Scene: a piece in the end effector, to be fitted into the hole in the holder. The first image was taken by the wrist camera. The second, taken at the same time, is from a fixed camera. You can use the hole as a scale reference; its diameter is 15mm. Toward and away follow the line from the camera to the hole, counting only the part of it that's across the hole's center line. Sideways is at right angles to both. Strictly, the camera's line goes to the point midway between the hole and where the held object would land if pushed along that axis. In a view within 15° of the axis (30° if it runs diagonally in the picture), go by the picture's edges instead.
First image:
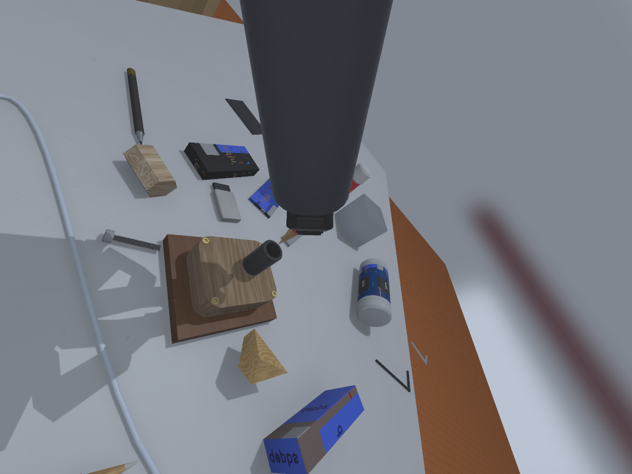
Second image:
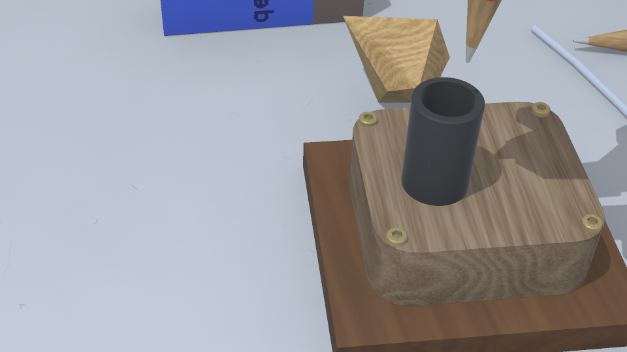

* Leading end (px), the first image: (279, 243)
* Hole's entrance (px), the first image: (273, 250)
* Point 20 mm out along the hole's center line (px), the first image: (288, 238)
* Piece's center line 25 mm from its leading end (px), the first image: (298, 227)
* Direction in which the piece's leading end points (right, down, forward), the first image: [-0.65, 0.50, 0.57]
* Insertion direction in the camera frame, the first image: [-0.71, 0.47, 0.53]
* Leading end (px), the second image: (467, 61)
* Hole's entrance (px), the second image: (448, 98)
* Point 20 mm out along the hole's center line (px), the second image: (458, 37)
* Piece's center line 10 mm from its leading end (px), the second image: (475, 30)
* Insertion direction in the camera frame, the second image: [-0.03, 0.72, 0.69]
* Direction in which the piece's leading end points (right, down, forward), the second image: [-0.10, 0.70, 0.70]
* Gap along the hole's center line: 11.9 mm
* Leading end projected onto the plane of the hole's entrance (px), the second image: (461, 97)
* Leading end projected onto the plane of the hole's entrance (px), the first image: (270, 250)
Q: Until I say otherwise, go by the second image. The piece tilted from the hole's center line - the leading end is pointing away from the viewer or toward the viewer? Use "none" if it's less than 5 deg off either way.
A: none
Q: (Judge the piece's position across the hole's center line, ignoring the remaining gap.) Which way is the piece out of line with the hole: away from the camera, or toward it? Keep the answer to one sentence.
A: It is out of line away from the camera.
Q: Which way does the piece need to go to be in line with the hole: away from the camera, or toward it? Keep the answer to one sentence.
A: It needs to go toward the camera.
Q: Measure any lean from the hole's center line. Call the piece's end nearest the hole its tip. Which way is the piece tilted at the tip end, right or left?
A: Left
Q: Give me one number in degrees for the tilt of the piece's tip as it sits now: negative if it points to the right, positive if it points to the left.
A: +4°
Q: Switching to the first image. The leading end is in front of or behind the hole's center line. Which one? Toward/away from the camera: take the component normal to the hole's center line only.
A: In front
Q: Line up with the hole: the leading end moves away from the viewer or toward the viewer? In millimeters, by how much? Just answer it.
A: 3.4 mm away
